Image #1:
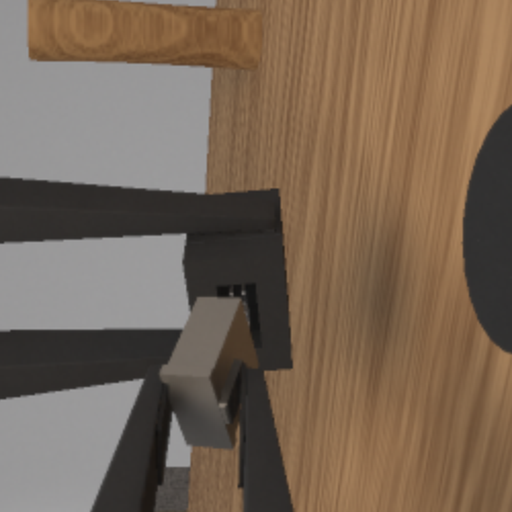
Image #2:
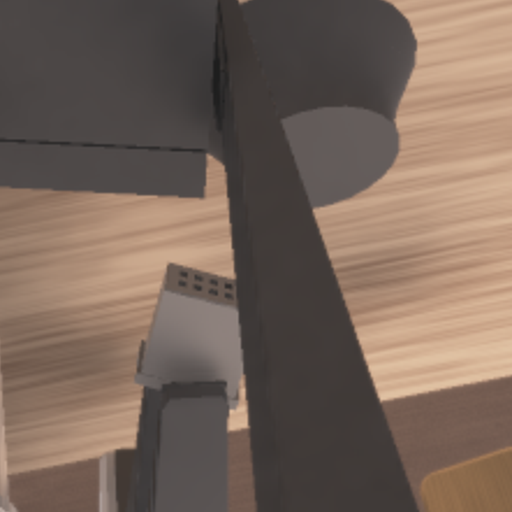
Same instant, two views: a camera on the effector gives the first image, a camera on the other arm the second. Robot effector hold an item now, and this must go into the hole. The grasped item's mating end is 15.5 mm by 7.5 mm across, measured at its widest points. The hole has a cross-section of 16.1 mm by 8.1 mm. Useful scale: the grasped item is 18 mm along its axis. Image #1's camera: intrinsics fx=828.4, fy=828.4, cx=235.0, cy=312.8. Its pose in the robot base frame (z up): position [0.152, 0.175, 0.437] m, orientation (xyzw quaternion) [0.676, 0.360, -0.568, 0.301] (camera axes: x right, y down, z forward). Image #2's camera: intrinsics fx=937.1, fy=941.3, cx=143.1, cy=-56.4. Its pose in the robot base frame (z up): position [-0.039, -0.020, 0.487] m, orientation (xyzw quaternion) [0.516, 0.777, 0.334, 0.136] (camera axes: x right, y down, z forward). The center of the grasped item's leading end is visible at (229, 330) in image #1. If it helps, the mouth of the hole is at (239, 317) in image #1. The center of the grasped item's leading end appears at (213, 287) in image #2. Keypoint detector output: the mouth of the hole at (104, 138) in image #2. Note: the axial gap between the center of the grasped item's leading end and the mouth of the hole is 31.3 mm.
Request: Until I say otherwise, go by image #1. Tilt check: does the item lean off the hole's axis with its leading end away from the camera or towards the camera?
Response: towards
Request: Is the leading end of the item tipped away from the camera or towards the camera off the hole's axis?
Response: towards
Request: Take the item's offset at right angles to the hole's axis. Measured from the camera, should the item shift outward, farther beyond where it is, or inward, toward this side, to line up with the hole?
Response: Outward
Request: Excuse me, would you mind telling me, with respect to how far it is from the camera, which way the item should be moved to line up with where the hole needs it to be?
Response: Farther from the camera
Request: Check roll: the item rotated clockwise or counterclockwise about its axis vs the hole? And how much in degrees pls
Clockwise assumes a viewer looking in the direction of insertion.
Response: counterclockwise, 4 deg
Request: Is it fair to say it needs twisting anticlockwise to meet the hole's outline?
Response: No
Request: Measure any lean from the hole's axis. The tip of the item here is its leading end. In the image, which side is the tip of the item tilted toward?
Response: Right
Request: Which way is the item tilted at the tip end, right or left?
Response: Right
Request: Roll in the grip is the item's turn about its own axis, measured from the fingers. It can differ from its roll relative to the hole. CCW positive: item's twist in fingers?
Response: +14°
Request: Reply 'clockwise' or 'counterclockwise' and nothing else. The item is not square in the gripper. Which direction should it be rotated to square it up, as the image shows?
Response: clockwise
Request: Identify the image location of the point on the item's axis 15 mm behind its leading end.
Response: (203, 397)
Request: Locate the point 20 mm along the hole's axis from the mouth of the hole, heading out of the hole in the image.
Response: (237, 373)
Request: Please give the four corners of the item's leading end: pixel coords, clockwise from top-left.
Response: (198, 295), (241, 297), (259, 363), (218, 360)
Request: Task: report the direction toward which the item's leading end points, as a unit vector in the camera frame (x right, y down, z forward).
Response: [0.27, -0.69, 0.68]
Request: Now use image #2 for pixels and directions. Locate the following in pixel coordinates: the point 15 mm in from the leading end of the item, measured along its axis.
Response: (190, 363)
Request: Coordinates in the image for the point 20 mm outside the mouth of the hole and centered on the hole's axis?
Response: (106, 235)
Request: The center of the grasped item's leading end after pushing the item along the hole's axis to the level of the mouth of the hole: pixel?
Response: (224, 141)
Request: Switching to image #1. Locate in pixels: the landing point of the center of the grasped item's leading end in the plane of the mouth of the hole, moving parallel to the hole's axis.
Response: (234, 245)
